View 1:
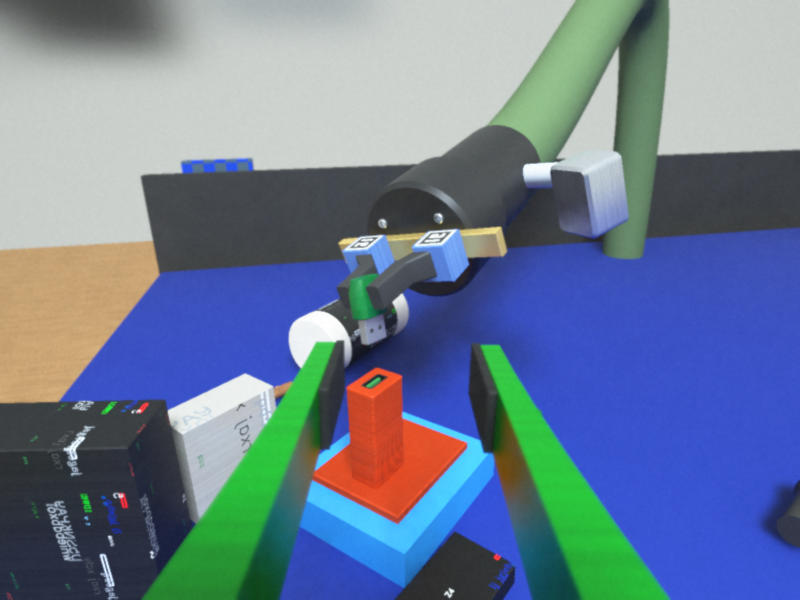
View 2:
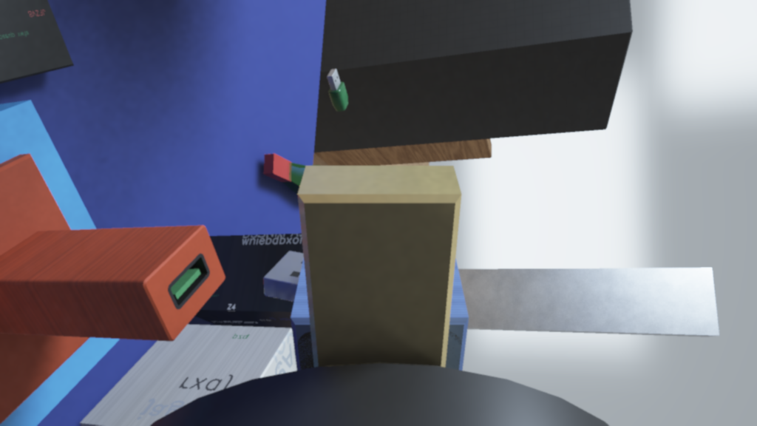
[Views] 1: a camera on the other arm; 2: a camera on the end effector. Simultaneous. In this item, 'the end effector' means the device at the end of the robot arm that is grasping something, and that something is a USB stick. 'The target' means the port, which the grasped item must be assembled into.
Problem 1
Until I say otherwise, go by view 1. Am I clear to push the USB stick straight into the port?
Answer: No. Tilt the USB stick's tail end 7° right and 9° toward the camera, pivoting on its tip. Turn it 6° counterclockwise, as seen from its tail end. Shift the USB stick 0.6 mm left and 1.7 mm away from the camera. Then slide it straight in.

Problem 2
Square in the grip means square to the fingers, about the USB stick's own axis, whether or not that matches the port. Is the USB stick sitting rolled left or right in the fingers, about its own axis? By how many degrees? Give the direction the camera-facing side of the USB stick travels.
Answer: Left, 6°
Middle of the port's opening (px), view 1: (374, 381)
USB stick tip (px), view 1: (374, 340)
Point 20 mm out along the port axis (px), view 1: (373, 343)
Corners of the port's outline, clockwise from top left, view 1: (362, 385), (378, 374), (386, 377), (370, 388)
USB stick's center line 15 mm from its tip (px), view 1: (369, 308)
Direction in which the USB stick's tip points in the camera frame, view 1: [0.14, 0.97, 0.21]
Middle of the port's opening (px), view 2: (190, 280)
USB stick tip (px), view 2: (276, 272)
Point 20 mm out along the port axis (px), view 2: (268, 280)
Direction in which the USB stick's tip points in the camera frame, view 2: [-0.96, -0.15, 0.25]
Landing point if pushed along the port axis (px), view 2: (189, 272)
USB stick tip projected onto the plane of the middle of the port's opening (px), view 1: (376, 382)
